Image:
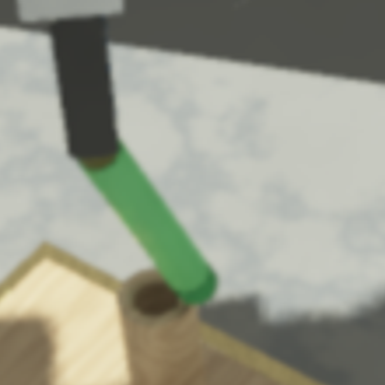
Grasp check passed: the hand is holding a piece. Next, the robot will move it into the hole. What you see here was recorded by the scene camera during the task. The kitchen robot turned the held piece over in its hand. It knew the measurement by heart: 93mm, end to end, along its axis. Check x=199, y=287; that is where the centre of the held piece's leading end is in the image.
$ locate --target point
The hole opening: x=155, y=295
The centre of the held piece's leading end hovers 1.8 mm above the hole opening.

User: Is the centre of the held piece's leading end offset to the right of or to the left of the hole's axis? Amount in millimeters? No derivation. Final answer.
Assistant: right, 11.6 mm
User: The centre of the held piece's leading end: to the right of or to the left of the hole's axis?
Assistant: right
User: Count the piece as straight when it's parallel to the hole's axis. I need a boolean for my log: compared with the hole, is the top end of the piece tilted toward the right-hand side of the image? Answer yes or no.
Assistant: no
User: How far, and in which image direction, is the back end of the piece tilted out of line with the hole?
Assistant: 16° to the left
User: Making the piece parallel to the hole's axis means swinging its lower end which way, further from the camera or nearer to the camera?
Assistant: nearer
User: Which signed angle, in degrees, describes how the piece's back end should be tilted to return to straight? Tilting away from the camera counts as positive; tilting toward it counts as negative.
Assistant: +12°
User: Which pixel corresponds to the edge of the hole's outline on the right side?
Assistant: x=178, y=292
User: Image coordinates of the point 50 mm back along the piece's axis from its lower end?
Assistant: x=132, y=196
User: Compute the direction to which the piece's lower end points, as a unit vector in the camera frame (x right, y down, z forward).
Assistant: [0.22, 0.51, 0.83]
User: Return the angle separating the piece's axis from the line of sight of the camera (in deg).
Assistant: 33 deg
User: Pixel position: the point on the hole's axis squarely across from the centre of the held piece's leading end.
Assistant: x=155, y=290
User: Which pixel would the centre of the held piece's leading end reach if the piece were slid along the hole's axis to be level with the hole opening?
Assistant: x=199, y=291
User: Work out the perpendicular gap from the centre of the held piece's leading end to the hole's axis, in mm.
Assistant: 11.6 mm
